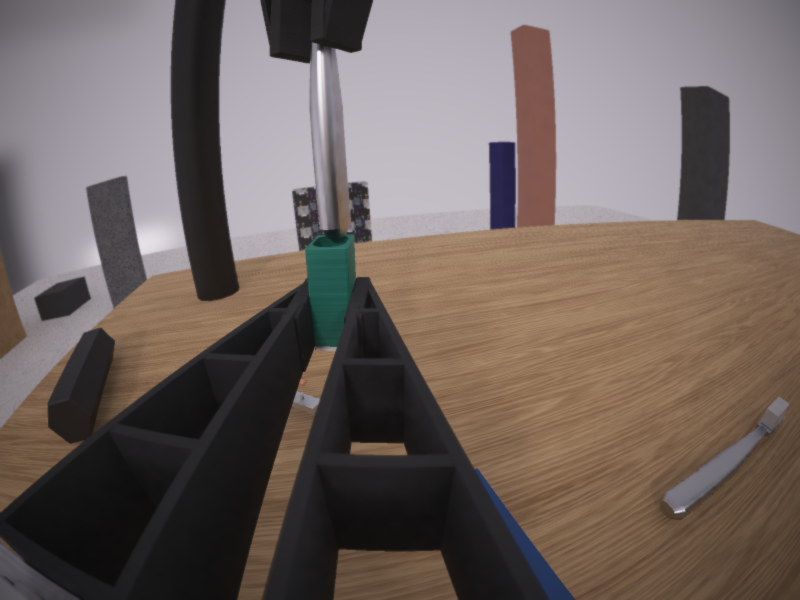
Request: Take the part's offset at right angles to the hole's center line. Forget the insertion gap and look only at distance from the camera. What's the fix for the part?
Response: Move it toward the camera.

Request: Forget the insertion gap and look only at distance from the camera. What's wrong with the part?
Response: Too far from the camera.

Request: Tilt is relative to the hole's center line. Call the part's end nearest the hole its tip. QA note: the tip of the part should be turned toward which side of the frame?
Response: Left

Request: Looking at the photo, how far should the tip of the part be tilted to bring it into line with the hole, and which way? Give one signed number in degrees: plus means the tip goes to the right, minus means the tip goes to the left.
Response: -3°

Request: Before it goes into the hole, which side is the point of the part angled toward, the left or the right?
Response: It's angled toward the right.

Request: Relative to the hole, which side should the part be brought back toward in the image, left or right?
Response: Left

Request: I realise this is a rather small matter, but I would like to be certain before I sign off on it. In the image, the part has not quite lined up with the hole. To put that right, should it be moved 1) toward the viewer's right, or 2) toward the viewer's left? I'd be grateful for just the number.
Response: 2
